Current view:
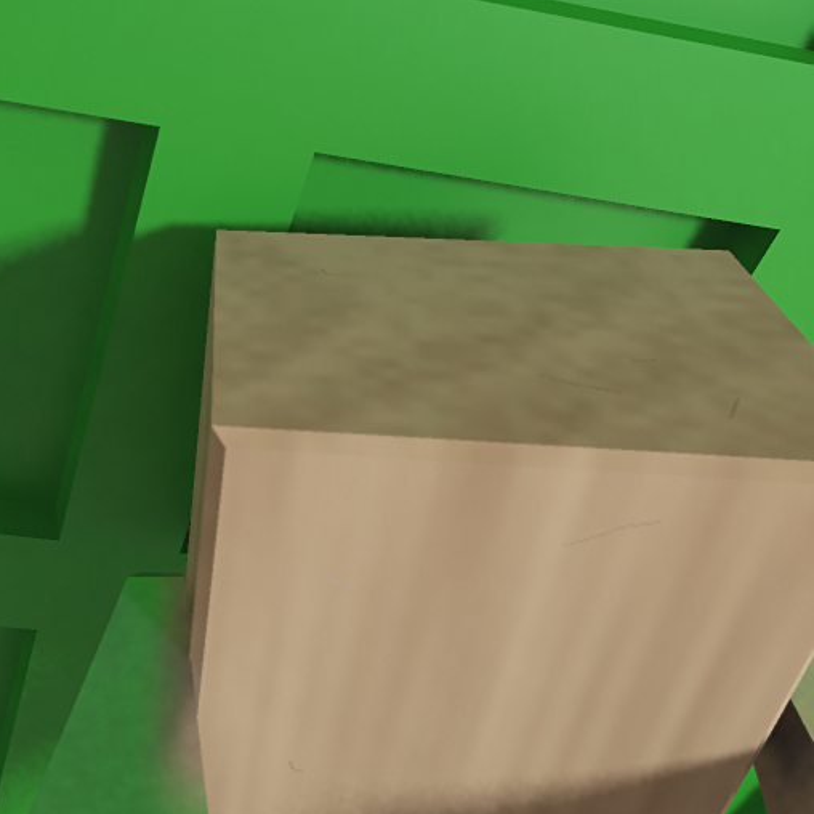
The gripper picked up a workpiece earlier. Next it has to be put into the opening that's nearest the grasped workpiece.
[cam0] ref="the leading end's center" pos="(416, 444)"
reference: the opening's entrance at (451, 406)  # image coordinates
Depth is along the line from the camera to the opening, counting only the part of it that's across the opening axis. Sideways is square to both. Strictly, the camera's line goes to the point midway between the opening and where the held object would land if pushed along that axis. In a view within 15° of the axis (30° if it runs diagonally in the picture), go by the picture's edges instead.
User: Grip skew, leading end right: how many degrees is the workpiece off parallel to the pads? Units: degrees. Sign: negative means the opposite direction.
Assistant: 7
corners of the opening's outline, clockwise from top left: (314, 152), (780, 229), (551, 592), (179, 553)
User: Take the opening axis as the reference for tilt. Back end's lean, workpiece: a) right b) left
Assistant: b
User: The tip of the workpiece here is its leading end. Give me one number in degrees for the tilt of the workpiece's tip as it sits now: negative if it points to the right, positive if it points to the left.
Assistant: -7°
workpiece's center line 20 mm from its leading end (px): (449, 578)
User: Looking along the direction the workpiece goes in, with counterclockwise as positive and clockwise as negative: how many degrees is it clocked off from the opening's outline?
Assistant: 11°
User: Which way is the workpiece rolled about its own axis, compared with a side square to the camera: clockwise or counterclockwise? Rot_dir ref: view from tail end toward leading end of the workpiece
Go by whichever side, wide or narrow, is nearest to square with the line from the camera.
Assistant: clockwise
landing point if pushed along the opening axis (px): (390, 397)
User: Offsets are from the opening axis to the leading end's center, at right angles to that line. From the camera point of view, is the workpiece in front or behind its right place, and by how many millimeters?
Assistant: In front, 4.9 mm
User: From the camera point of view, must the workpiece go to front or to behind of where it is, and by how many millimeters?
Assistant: To behind, 4.9 mm
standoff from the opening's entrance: 8.2 mm
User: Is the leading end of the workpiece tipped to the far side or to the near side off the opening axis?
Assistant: far side
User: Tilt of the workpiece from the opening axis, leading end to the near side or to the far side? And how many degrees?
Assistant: 8° to the far side
